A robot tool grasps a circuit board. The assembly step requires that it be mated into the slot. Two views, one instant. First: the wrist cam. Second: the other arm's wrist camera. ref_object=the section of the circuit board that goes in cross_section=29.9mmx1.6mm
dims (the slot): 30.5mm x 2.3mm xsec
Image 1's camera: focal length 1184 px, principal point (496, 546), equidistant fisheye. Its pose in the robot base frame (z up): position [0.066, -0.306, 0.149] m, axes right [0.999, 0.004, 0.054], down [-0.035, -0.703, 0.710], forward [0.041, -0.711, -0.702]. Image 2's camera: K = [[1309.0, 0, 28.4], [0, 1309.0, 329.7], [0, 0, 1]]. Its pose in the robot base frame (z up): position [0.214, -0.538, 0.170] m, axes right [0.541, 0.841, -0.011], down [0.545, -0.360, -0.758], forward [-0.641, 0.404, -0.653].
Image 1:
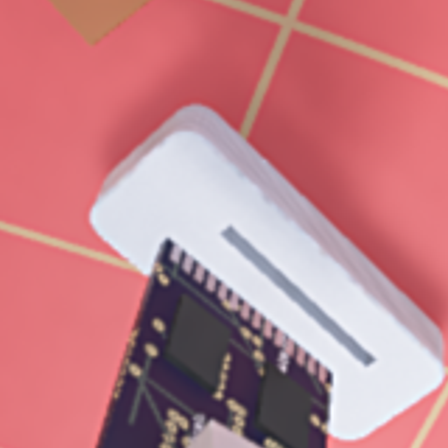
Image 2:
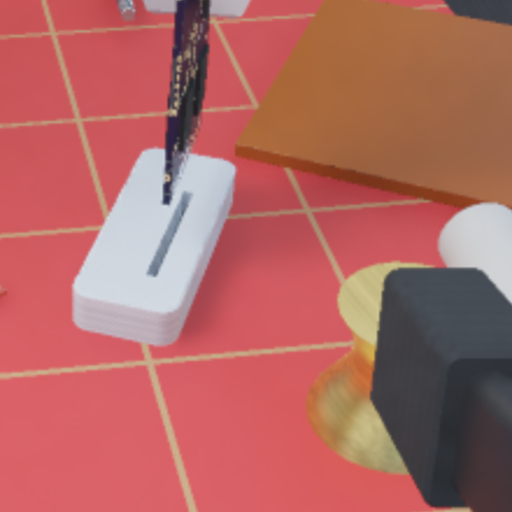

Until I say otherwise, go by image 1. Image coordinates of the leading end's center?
(249, 309)
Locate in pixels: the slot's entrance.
(300, 298)
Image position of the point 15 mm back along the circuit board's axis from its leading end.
(236, 378)
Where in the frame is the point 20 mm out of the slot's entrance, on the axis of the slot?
(288, 384)
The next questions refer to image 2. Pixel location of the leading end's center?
(181, 165)
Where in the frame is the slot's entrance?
(170, 232)
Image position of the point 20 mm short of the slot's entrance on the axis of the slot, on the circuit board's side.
(176, 149)
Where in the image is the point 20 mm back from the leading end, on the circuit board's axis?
(188, 78)
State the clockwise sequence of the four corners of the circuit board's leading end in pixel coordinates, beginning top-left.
(192, 126), (200, 128), (170, 206), (162, 205)
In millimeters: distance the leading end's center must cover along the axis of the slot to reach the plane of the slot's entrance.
11.3 mm
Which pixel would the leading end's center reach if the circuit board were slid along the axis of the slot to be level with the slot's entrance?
(178, 210)
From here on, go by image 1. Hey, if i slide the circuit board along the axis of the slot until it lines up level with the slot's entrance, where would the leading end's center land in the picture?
(258, 264)
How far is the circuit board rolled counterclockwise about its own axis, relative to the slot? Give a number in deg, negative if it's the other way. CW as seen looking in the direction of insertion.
+2
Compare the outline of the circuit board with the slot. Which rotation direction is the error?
Counterclockwise
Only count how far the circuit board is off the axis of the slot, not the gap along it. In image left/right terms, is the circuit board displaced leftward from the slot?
Yes
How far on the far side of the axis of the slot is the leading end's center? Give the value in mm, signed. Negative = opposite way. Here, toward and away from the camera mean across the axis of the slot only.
-4.6
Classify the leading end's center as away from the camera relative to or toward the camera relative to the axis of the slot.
toward
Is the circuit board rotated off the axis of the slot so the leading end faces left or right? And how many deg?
0 deg
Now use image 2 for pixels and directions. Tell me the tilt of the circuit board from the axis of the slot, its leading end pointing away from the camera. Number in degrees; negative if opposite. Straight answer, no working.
0
